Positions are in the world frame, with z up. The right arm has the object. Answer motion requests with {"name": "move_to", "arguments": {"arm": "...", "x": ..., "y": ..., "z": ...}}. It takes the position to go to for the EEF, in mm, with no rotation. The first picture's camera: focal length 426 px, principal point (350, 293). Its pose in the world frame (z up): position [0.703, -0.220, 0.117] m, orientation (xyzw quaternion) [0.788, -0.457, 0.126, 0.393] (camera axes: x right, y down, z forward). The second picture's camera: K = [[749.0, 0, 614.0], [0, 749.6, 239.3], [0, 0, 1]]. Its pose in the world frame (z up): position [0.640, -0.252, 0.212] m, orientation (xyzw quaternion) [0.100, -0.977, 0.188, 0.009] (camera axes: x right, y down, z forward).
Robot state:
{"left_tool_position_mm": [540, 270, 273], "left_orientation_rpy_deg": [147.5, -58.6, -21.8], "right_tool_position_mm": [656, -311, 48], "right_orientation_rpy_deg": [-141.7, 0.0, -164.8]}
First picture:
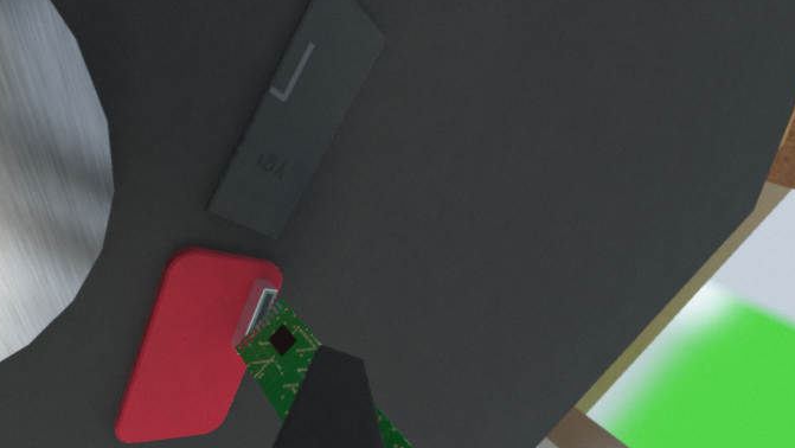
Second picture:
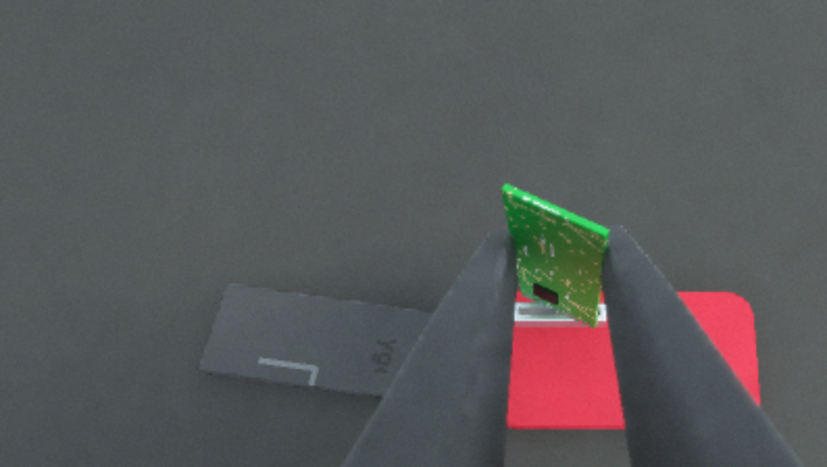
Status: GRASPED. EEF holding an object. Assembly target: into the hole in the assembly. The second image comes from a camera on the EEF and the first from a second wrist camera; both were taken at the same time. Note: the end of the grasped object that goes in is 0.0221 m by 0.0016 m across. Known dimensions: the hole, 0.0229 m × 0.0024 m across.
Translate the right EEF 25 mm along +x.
{"name": "move_to", "arguments": {"arm": "right", "x": 681, "y": -311, "z": 48}}

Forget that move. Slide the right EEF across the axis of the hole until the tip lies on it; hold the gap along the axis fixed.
{"name": "move_to", "arguments": {"arm": "right", "x": 656, "y": -311, "z": 48}}
